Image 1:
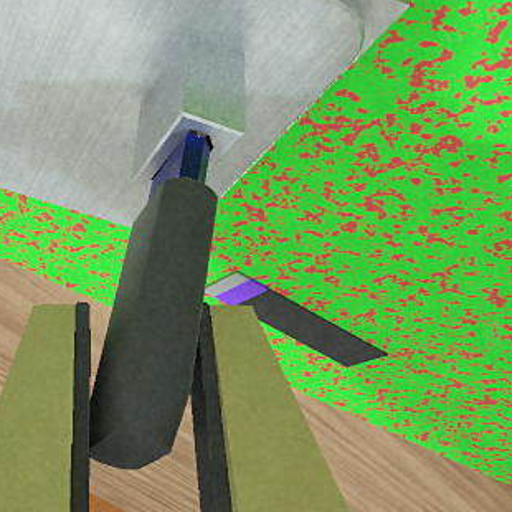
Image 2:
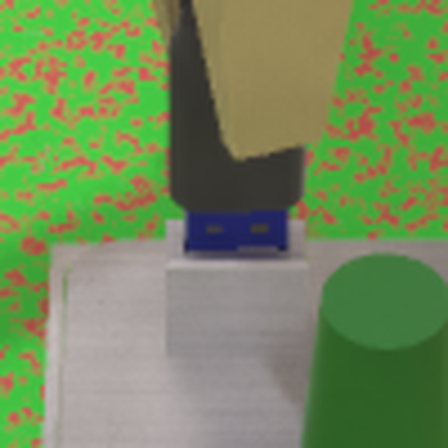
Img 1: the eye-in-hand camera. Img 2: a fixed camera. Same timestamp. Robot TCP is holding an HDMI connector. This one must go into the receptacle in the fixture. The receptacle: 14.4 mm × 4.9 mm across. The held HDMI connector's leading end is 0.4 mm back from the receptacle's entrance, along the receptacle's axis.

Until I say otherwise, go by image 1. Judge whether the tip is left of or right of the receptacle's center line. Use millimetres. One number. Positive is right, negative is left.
-0.2
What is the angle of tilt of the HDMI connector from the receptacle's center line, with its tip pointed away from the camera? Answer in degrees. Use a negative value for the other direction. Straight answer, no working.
2.1
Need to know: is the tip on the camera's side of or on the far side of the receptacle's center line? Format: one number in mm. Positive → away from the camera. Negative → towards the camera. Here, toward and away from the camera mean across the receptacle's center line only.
-0.1
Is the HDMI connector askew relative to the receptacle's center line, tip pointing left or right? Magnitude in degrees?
5.5 degrees right
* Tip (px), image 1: (182, 162)
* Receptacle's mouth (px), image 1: (184, 160)
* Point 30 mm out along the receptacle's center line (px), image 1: (170, 358)
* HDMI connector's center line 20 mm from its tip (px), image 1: (159, 280)
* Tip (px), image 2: (236, 239)
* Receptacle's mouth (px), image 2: (236, 240)
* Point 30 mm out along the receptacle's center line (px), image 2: (237, 64)
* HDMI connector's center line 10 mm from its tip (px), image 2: (237, 186)
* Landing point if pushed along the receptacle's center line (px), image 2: (236, 241)
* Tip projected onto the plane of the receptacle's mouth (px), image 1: (183, 160)
